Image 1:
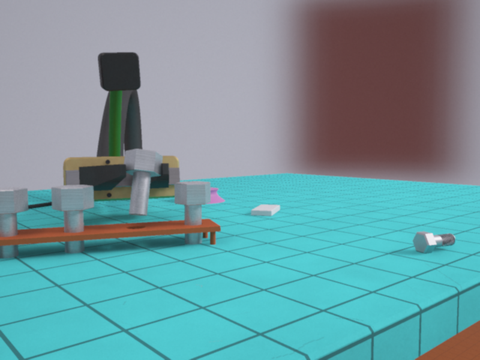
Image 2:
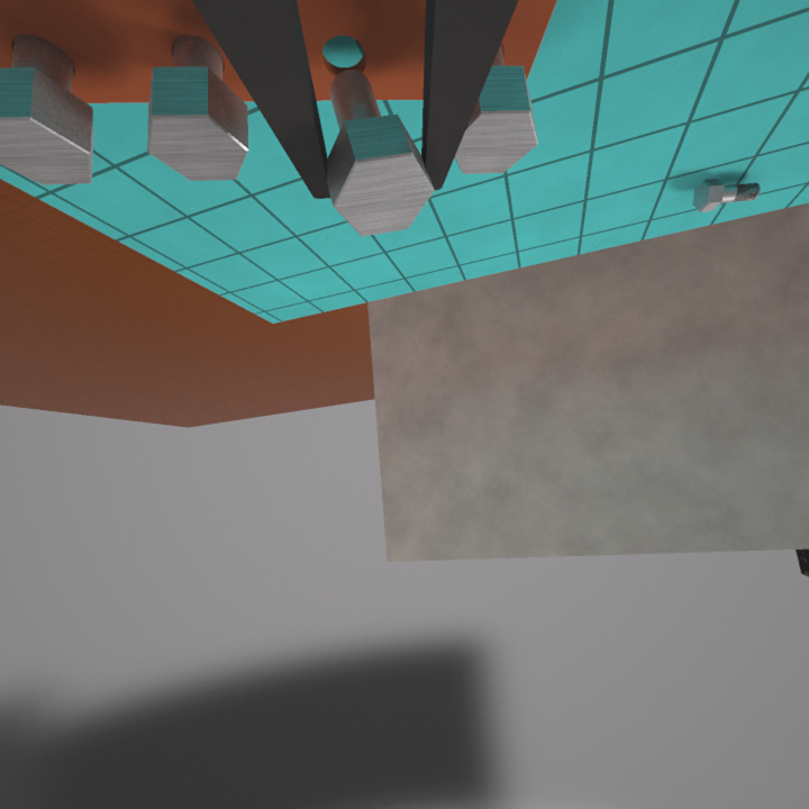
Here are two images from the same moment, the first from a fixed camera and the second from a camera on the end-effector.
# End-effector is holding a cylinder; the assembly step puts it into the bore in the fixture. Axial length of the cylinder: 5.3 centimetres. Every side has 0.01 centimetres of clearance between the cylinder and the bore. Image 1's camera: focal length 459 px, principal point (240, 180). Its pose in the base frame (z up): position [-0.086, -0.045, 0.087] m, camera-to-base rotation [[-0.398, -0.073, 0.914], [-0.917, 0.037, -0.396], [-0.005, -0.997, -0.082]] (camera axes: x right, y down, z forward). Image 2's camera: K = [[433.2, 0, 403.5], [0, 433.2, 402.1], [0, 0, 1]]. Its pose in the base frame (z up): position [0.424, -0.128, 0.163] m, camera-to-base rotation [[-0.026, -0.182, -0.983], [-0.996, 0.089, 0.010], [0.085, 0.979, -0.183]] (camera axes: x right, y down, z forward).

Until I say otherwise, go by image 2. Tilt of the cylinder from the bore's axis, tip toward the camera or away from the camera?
away
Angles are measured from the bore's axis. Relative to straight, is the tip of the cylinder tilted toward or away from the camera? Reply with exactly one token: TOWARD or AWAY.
AWAY
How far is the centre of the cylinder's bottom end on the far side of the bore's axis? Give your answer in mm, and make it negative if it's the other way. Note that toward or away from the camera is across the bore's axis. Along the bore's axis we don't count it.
2.9
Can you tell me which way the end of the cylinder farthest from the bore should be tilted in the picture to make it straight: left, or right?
Left
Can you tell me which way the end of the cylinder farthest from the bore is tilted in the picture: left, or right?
Right
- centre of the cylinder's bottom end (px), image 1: (137, 214)
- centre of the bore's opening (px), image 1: (135, 227)
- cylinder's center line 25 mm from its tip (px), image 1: (141, 185)
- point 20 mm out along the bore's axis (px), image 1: (135, 203)
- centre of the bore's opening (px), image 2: (343, 58)
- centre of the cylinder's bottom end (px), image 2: (350, 92)
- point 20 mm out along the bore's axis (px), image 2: (347, 107)
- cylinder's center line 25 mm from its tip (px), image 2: (365, 139)
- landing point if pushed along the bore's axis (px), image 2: (348, 66)
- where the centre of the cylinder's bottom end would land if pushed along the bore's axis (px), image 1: (138, 227)
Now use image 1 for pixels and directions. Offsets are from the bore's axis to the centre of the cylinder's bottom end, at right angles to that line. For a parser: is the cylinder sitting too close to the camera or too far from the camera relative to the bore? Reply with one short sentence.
It is too close to the camera.
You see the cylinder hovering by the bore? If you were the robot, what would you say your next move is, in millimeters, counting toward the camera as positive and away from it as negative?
-2.8 mm
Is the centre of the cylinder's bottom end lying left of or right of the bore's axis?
right
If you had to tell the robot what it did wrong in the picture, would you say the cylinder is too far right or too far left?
I'd say it's too far right.
